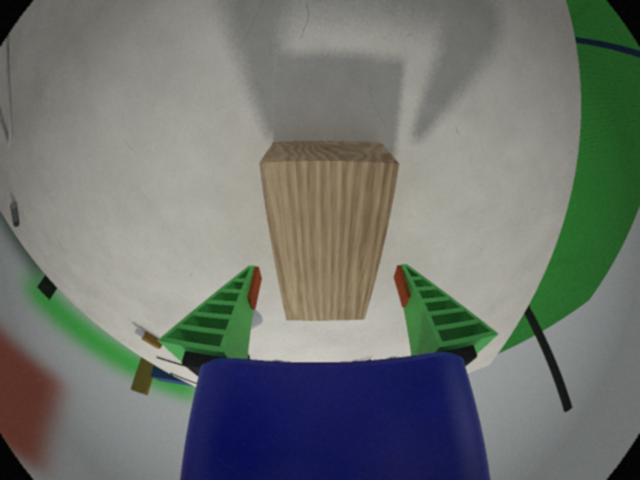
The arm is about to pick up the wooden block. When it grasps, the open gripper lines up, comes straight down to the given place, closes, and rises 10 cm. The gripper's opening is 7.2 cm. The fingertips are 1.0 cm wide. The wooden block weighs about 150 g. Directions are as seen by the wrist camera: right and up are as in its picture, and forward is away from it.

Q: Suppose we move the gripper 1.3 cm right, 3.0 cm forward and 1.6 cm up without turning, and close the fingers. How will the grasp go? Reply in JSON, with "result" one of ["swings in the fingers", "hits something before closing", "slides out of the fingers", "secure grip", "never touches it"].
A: {"result": "hits something before closing"}
